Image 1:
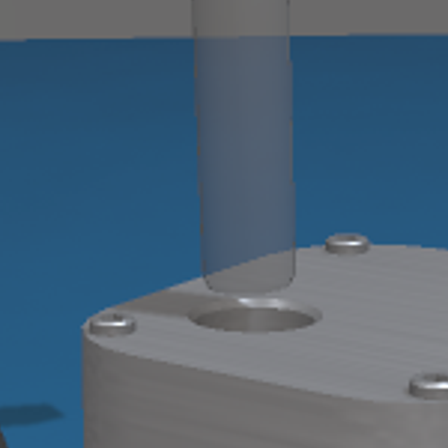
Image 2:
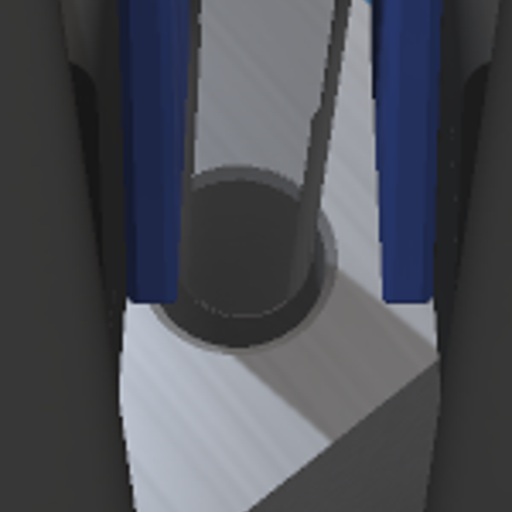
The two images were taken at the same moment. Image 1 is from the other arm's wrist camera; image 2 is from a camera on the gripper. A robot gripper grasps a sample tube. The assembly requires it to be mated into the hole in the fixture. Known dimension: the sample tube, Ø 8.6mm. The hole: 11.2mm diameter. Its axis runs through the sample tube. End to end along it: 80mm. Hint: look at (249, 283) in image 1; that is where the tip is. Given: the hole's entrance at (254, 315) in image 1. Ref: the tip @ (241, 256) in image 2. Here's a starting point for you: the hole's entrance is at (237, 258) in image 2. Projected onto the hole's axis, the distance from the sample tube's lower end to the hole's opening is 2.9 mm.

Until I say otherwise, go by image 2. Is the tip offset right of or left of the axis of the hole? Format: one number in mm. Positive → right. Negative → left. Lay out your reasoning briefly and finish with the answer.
Tip at (241, 256), hole at (237, 258)
Gap along the axis ≈ 2.9 mm
Pushed straight in, it lands at (242, 272)
Its miss has a component of 4.4 px right
Scale that way ≈ 15.98 px/mm
Offset = 4.4 / 15.98 = 0.3 mm
Answer: 0.3
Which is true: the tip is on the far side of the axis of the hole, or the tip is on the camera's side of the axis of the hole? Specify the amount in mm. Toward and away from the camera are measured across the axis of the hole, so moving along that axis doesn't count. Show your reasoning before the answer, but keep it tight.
Image 2: tip at (241, 256), hole at (237, 258)
Image 1: tip at (249, 283), hole at (254, 315)
Let g be the gap along the axis, d the offset away from image 2's camera, and s the offset to the right in image 2
s ≈ 0.3 mm
In image 2 it looks 0.1 mm out along the axis: 0.35 g + 0.94 d = 0.1
In image 1 it looks 3.0 mm out along the axis: 0.97 g - 0.24 d - 0.08 s = 3.0
Solving: g = 2.9 mm, d = -1.0 mm
Answer: camera's side, 1.0 mm
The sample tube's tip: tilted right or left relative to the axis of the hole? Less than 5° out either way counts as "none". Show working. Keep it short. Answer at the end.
Tip at (241, 256)
30 mm back along its center line: (261, 54)
If it were straight, that would be at (235, 58)
The difference has a component of 25.9 px right
At about 18.85 px/mm, that's 25.9 / 18.85 = 1.4 mm
Its upper end leans asin(1.4 / 30) = 3° that way, so its tip points left
Answer: none
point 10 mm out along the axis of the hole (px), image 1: (256, 211)
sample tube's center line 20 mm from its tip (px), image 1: (242, 73)
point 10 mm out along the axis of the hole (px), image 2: (235, 200)
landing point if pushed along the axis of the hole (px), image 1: (248, 312)
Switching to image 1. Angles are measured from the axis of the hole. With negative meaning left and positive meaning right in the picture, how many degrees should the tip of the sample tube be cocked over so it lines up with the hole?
-2°
